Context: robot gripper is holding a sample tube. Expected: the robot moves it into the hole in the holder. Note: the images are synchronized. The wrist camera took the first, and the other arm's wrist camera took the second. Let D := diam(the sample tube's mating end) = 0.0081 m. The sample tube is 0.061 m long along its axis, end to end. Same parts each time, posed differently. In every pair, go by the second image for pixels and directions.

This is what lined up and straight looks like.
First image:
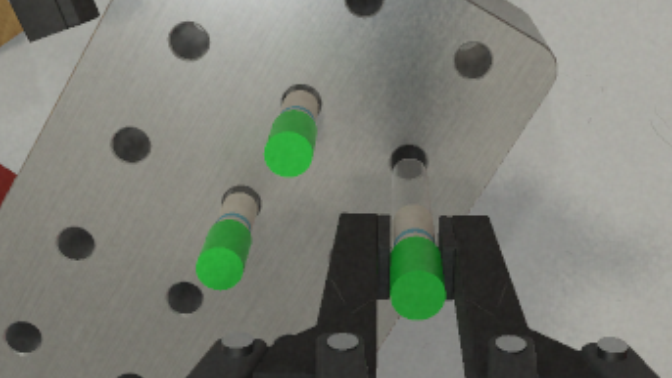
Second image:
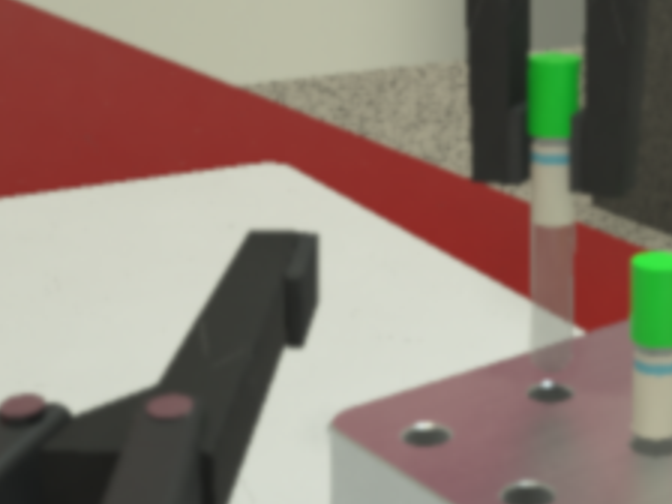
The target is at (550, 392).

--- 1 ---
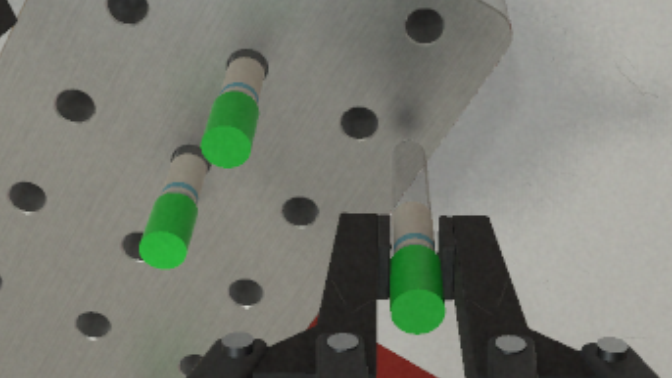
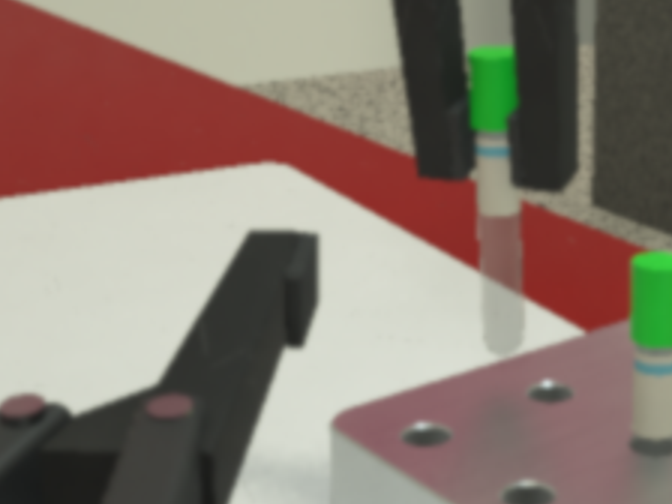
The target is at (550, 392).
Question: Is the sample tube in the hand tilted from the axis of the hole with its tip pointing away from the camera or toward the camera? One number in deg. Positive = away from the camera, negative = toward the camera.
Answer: 3

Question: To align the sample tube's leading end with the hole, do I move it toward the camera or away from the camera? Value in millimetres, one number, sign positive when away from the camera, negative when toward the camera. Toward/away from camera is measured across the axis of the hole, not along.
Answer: -7.6

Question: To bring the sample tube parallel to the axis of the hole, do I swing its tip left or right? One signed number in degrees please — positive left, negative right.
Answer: 2

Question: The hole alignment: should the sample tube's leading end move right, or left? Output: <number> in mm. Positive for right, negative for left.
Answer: 9.2
